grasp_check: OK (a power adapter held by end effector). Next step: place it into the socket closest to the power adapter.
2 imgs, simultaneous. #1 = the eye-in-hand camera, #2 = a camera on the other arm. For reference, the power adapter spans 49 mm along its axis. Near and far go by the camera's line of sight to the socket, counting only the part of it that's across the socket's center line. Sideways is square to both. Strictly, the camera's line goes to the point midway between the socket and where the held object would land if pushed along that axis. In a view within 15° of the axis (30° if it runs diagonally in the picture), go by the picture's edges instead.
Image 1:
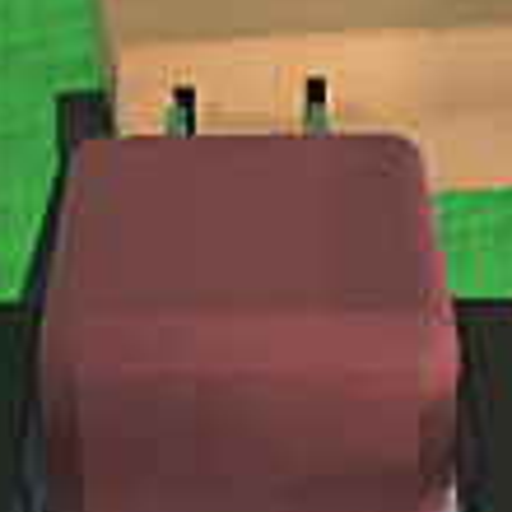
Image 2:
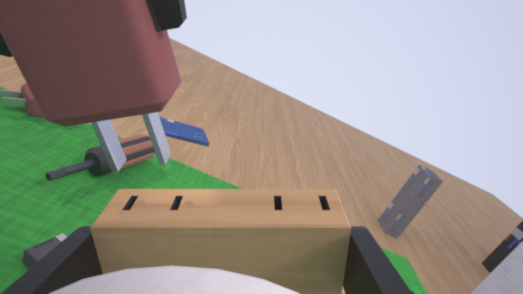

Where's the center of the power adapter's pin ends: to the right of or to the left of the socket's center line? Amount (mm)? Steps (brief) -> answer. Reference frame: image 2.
Tip at (143, 163), socket at (153, 202)
Gap along the axis ≈ 10.9 mm
Pushed straight in, it lands at (149, 197)
Its miss has a component of 3.8 px to the left
Scale that way ≈ 3.81 px/mm
Offset = 3.8 / 3.81 = 1.0 mm
So: left, 1.0 mm
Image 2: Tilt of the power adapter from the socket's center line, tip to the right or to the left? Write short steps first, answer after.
Tip at (143, 163)
30 mm back along its center line: (99, 50)
If it were straight, that would be at (123, 47)
The difference has a component of 24.0 px to the left
At about 4.78 px/mm, that's 24.0 / 4.78 = 5.0 mm
Its tail end leans asin(5.0 / 30) = 10° that way, so its tip points to the right
So: right
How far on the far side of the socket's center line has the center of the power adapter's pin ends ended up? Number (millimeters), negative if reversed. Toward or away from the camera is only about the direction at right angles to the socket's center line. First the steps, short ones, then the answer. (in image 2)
Image 2: tip at (143, 163), socket at (153, 202)
Image 1: tip at (247, 135), socket at (250, 114)
Let g be the gap along the axis, d the offset away from image 2's camera, and s the offset to the right in image 2
s ≈ -1.0 mm
In image 2 it looks 10.8 mm out along the axis: 0.84 g + 0.54 d = 10.8
In image 1 it looks 1.6 mm out along the axis: 0.41 g - 0.91 d - 0.01 s = 1.6
Solving: g = 10.8 mm, d = 3.1 mm
So: +3.1
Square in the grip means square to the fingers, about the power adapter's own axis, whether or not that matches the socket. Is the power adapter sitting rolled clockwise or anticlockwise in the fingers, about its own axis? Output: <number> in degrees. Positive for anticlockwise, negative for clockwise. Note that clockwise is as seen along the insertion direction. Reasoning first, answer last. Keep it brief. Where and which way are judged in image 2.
Across its tip, its midline runs from (117, 167) to (168, 159)
Square in the fingers, that would run from (117, 167) to (168, 159)
So it's rolled about 0°
So: 0
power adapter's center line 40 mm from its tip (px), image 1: (248, 377)
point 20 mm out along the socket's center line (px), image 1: (287, 200)
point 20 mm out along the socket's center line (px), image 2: (142, 135)
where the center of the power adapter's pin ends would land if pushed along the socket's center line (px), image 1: (229, 92)
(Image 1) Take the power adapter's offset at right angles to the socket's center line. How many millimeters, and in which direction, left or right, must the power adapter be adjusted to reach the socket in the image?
1.0 mm, right
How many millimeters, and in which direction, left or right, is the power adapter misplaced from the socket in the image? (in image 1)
1.0 mm, left
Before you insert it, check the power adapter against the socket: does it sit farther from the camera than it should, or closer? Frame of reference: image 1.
Closer
